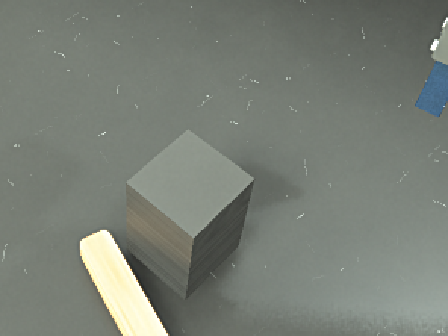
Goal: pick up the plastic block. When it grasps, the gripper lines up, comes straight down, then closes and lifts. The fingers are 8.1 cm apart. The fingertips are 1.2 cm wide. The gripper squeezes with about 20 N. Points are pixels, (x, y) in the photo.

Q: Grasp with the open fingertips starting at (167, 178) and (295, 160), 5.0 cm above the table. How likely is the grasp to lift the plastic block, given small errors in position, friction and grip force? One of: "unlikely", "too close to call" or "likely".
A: unlikely
